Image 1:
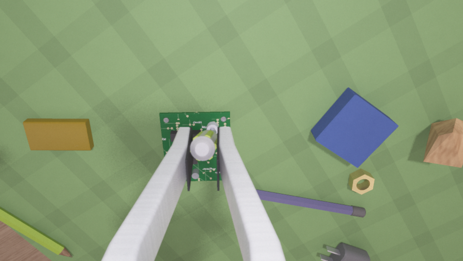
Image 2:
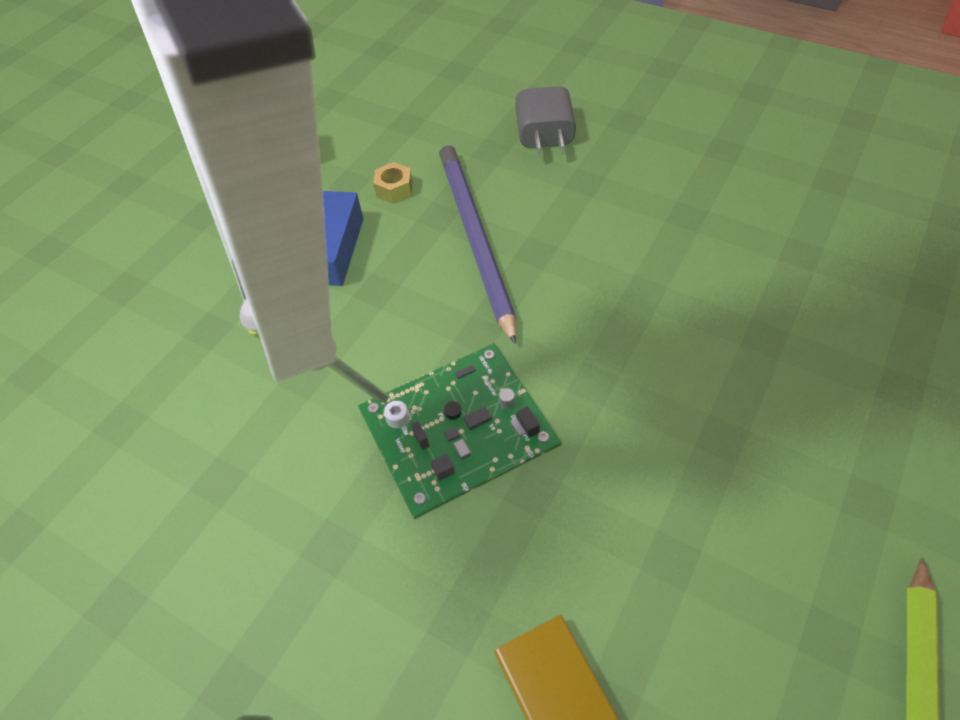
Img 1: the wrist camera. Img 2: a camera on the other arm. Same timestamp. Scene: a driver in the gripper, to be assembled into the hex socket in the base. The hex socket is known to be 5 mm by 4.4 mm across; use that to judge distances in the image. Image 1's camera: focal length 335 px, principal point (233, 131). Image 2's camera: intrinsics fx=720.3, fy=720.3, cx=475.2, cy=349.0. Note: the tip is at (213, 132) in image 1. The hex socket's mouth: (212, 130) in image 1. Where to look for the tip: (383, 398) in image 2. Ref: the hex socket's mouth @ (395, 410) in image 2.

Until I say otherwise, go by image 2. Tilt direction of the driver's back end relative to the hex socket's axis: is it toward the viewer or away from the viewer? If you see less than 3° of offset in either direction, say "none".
Toward
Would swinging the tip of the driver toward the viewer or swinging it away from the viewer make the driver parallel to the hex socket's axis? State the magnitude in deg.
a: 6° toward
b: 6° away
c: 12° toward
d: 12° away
a
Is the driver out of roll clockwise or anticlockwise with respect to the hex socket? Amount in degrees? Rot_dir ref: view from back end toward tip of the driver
1° clockwise
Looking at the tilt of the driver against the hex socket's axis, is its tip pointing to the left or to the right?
Right
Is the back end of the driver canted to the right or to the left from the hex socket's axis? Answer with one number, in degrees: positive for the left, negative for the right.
20
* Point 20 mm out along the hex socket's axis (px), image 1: (211, 141)
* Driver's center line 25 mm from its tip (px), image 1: (211, 135)
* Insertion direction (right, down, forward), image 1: [-0.03, -0.44, 0.90]
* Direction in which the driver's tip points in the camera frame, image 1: [0.01, -0.10, 0.99]
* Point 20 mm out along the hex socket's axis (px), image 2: (388, 384)
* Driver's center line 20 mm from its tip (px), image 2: (360, 381)
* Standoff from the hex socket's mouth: 9.7 mm
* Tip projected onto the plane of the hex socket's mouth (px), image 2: (387, 410)
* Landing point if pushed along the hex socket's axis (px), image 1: (214, 126)
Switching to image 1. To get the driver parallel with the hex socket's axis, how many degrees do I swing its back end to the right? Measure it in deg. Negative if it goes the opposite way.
4
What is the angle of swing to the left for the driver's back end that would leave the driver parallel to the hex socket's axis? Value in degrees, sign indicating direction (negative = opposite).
-4
